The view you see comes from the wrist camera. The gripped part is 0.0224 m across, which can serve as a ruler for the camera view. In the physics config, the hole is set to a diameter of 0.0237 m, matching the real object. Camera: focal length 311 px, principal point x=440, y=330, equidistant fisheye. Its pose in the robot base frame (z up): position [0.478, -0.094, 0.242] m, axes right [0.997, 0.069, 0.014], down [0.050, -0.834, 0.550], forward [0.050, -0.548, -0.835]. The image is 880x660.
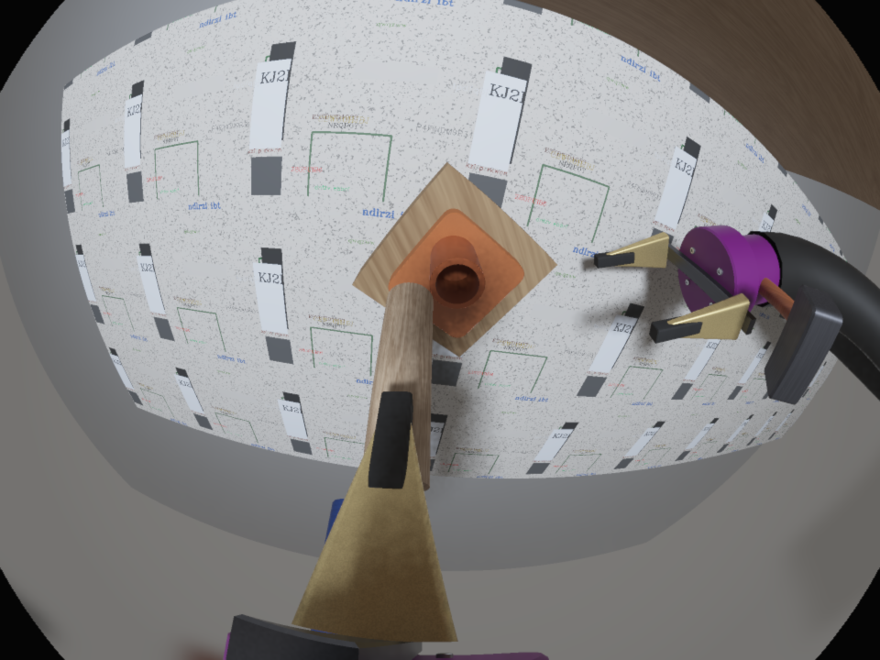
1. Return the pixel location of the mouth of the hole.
x=457, y=284
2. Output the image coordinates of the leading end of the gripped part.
x=410, y=300
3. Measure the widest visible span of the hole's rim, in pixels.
44
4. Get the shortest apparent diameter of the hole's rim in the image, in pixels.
39
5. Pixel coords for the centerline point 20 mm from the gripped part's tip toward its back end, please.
x=407, y=330
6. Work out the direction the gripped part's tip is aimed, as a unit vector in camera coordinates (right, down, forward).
[0.00, -0.74, 0.68]
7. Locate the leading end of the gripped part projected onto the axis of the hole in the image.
x=459, y=300
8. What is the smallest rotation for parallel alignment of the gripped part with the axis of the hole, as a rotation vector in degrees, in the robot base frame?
[-14, 0, 0]
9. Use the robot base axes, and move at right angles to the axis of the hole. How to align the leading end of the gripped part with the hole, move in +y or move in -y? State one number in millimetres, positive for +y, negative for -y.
+1.5
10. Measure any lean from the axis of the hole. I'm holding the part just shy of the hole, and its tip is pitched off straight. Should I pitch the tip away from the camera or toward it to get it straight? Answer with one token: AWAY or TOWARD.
AWAY
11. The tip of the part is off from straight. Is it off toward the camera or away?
toward
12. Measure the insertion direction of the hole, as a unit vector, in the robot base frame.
[0.00, 0.00, -1.00]
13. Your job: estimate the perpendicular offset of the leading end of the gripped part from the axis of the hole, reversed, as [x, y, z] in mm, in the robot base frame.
[24.1, 1.5, 0.0]
